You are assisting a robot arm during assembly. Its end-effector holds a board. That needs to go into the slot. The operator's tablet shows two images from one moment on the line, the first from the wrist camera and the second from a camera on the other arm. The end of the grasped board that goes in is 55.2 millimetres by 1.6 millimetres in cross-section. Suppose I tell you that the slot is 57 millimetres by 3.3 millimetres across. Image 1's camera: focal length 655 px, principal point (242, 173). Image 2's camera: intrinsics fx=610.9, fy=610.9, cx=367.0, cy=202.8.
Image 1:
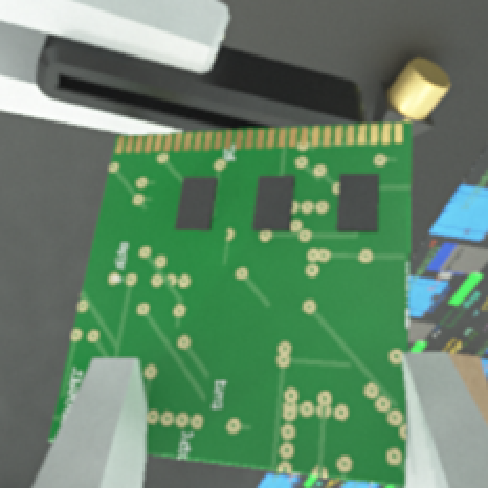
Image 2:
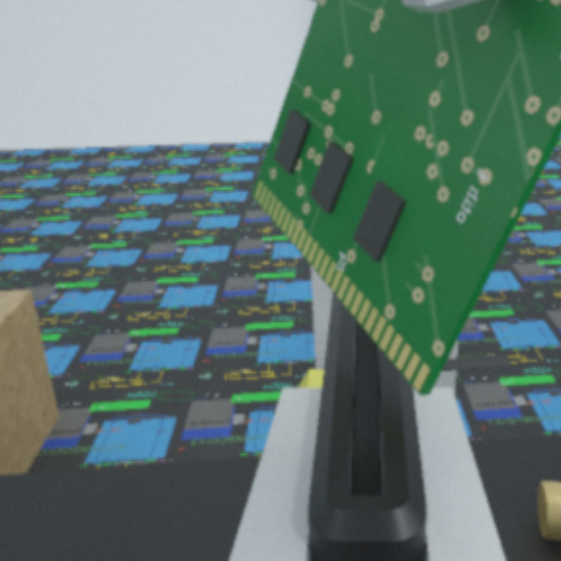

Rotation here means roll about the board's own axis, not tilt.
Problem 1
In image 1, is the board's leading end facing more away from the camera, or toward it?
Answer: Away
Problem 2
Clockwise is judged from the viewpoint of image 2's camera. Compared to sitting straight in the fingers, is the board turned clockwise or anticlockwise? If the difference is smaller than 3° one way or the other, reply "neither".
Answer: Anticlockwise
